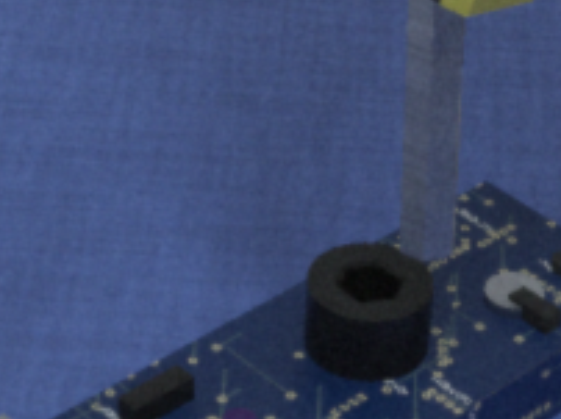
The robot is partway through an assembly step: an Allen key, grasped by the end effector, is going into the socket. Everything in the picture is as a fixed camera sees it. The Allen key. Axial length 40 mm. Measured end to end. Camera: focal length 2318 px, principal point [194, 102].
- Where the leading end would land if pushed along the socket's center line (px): [420, 320]

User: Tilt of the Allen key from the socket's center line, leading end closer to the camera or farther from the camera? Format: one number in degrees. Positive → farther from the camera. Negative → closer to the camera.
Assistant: -7

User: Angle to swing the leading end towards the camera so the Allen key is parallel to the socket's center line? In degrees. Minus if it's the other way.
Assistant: -7
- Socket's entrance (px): [370, 280]

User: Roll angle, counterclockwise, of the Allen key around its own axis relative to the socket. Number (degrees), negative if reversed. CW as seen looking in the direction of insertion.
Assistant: 7
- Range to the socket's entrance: 24.4 cm
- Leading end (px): [426, 249]

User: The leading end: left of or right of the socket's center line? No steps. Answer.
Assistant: Right
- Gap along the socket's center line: 9.1 mm
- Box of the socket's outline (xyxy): [339, 262, 400, 299]
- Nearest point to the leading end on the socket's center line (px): [374, 211]

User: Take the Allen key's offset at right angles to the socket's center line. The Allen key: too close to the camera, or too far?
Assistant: Too close

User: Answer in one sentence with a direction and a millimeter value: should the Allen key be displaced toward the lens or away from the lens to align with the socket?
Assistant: It should be displaced 5.8 mm away from the lens.

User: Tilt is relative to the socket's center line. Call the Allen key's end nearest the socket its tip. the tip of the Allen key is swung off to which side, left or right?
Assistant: right

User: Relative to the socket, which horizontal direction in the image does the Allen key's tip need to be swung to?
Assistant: Left
